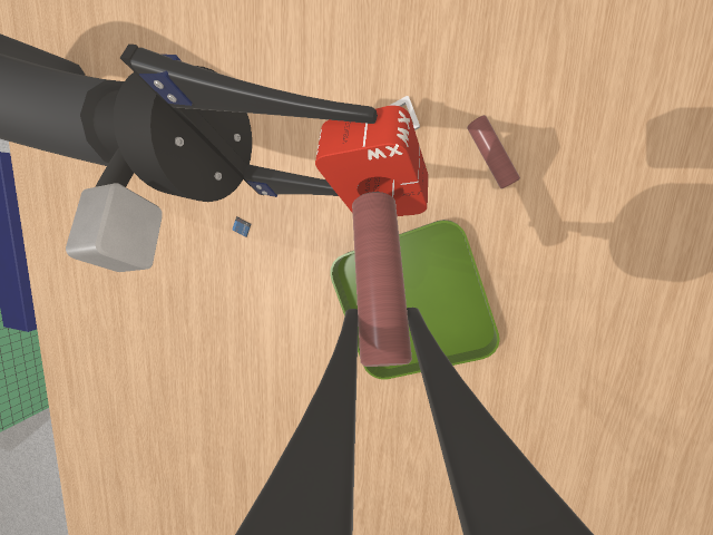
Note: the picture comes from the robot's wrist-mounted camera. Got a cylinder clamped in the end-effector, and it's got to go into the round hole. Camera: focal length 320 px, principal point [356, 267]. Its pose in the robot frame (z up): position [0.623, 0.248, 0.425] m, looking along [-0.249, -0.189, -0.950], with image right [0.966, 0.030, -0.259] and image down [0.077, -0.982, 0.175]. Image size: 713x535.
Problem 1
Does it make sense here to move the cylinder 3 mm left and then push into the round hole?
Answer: No. That move goes the wrong way. Swing the cylinder's rear end 9° left, pivoting on its tip. Move the cylinder 3 mm right. Then guide it straight in.
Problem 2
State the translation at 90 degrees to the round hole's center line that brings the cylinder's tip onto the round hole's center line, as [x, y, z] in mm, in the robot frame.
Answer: [2.6, -0.1, -0.4]
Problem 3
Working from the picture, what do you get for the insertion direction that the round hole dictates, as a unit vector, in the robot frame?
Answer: [-0.05, 0.86, -0.50]
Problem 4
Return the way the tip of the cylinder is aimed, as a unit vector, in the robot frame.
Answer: [-0.21, 0.86, -0.48]
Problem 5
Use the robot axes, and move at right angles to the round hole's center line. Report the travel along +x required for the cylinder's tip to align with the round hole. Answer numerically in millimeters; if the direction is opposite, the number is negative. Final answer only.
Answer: 3
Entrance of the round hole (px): [380, 190]
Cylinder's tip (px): [373, 202]
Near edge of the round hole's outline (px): [381, 176]
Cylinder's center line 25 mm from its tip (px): [377, 249]
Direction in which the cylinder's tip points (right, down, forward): [-0.05, -0.94, 0.34]
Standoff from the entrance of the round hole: 7 mm
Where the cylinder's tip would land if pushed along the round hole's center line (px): [374, 190]
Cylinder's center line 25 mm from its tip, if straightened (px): [368, 249]
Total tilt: 9°
